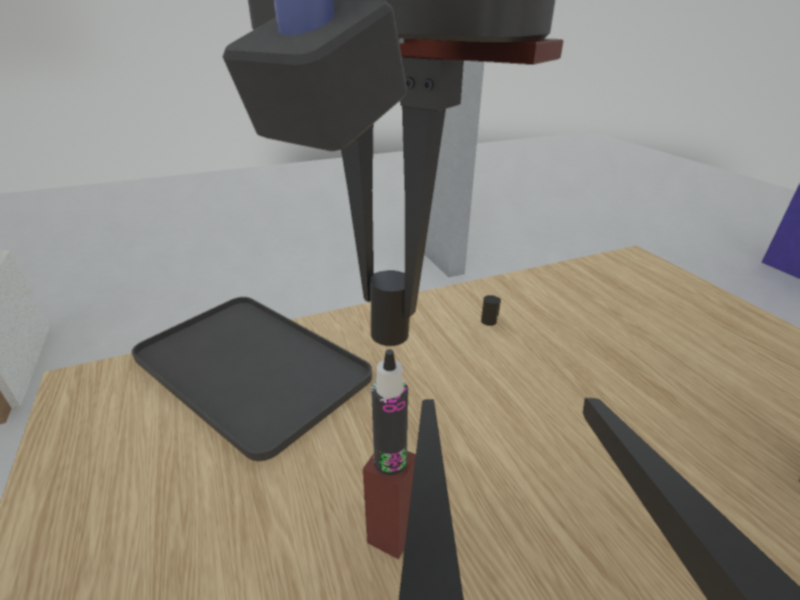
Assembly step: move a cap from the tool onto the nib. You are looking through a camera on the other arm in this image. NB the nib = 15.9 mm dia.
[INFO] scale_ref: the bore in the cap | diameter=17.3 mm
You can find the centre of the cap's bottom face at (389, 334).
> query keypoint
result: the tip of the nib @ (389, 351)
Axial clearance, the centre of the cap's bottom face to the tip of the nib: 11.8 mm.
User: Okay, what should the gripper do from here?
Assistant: It's lined up and straight, so slide it straight on.
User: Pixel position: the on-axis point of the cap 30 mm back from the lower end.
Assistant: (391, 287)
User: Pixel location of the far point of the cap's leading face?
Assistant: (389, 323)
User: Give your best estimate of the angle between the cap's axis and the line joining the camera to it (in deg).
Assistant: 53 deg
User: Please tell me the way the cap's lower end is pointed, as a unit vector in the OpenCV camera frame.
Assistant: [-0.03, 0.82, 0.57]
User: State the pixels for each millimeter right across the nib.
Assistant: 1.8
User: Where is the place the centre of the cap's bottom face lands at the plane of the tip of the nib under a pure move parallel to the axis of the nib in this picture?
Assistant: (389, 351)
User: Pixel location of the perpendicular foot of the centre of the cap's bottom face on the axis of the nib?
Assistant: (389, 334)
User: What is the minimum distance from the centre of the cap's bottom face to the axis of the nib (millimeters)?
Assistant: 0.3 mm
